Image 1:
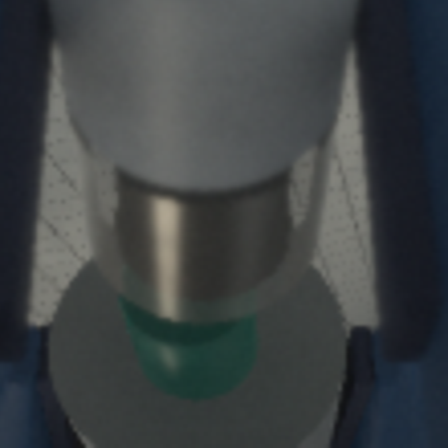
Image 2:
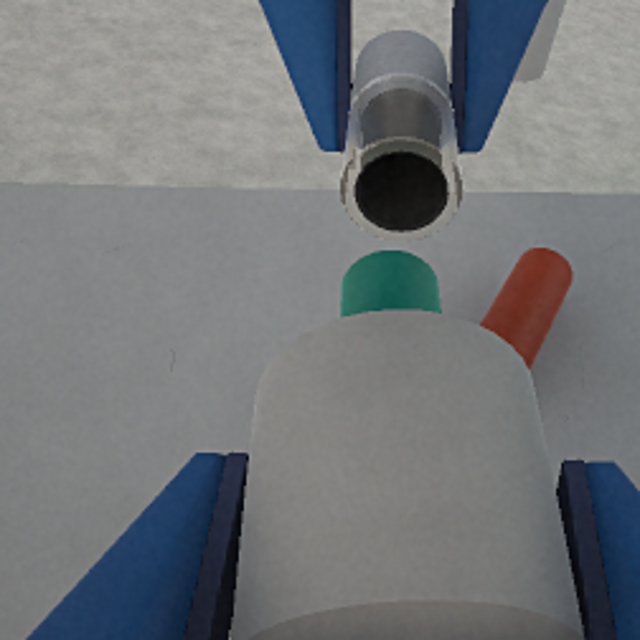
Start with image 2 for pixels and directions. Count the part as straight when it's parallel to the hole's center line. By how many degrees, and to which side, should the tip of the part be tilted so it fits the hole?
2° to the right
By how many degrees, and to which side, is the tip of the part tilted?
2° to the left
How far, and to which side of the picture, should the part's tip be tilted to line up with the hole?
2° to the right
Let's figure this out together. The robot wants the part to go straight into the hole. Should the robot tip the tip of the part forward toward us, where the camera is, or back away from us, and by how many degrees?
Back away from us, 4 degrees.
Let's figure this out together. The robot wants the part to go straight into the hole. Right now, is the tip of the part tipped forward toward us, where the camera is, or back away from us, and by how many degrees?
Forward toward us, 4 degrees.
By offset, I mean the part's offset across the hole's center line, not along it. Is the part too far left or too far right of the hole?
left
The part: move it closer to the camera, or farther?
Closer
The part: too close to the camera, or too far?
Too far
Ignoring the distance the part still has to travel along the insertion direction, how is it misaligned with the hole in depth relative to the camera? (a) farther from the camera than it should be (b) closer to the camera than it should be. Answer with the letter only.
a
